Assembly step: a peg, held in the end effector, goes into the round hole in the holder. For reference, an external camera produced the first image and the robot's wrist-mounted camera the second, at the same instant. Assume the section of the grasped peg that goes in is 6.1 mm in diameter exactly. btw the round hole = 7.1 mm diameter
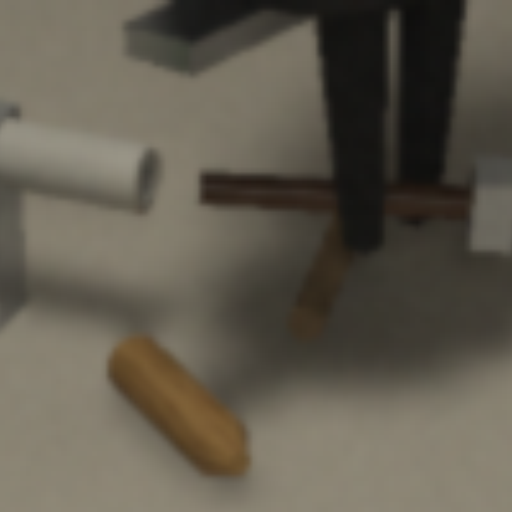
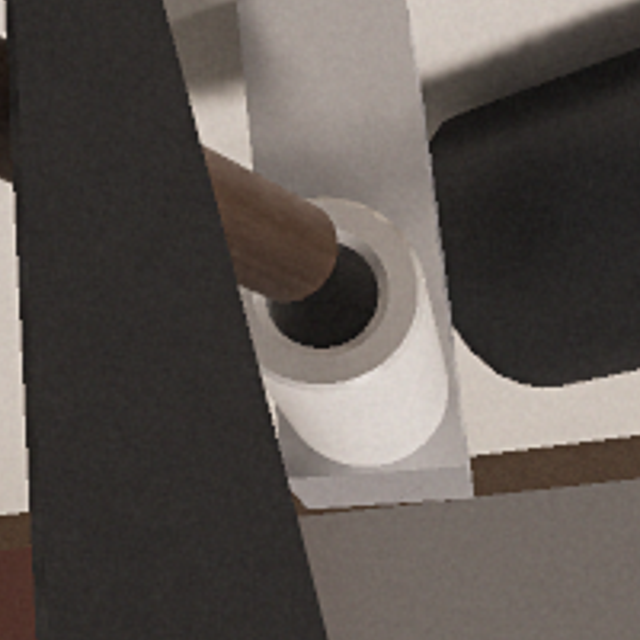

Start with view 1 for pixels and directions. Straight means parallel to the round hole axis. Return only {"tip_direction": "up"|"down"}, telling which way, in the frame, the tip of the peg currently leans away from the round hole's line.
{"tip_direction": "down"}

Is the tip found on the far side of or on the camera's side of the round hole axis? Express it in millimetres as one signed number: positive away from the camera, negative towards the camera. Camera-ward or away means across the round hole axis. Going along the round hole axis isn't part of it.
0.5

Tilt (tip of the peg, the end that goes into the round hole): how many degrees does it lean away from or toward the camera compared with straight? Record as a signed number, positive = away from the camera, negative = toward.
-20°

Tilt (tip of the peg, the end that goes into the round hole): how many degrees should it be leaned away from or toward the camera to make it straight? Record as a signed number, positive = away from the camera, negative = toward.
20°

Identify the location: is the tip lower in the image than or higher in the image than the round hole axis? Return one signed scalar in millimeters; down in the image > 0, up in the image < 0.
-0.3

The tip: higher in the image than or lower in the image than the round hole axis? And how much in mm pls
0.3 mm higher
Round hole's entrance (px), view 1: (148, 180)
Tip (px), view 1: (199, 188)
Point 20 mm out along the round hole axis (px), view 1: (246, 199)
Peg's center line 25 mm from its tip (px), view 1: (331, 195)
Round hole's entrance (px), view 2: (320, 291)
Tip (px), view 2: (289, 251)
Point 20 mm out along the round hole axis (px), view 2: (277, 200)
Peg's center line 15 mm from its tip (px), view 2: (148, 181)
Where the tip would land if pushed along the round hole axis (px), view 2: (310, 292)
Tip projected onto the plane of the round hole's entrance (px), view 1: (149, 178)

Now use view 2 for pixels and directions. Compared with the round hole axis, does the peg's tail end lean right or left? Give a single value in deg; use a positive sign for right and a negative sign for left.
-20

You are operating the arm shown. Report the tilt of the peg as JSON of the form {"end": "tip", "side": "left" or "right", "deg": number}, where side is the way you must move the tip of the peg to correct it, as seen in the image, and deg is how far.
{"end": "tip", "side": "left", "deg": 20}
